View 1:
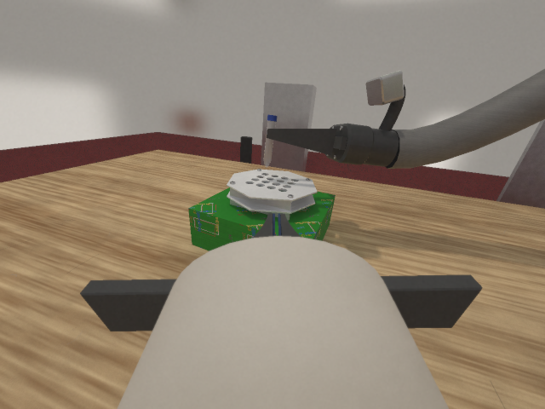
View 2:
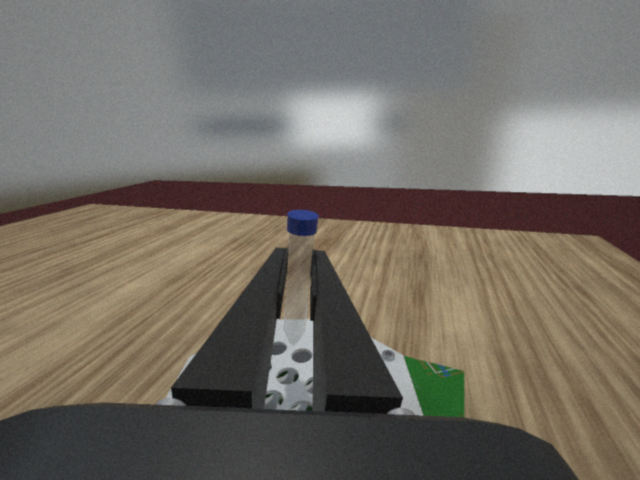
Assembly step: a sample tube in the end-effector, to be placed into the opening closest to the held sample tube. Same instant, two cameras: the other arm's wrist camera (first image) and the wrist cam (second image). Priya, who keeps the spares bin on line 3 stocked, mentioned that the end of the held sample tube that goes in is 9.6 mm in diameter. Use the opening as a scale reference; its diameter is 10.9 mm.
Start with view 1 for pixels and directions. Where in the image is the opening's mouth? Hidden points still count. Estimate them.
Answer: (265, 181)

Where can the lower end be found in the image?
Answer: (266, 167)

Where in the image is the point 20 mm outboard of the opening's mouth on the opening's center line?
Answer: (266, 166)

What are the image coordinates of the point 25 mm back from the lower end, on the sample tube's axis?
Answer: (268, 147)

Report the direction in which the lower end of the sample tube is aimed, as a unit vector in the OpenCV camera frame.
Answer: [-0.12, 0.94, 0.31]

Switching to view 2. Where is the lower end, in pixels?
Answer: (293, 343)

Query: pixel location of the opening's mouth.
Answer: (287, 375)

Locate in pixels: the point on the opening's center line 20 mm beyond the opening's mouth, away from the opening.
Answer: (285, 340)

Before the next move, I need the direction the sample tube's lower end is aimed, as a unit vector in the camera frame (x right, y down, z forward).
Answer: [-0.09, 0.91, 0.40]

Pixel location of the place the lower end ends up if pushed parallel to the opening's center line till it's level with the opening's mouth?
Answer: (295, 375)

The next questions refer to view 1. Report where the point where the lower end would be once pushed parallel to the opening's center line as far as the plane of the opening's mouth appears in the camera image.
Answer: (265, 180)

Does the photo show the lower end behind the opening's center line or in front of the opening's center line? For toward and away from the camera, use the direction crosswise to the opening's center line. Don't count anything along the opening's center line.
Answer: behind

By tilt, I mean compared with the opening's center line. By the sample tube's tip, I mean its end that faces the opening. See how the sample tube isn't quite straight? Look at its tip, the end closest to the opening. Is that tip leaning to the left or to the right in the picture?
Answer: Left

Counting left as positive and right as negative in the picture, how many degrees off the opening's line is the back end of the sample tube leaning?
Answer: -3°

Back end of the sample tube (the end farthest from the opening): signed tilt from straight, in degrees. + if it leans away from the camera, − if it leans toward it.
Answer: 7°

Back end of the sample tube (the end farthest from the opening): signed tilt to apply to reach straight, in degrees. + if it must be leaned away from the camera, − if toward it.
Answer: -7°
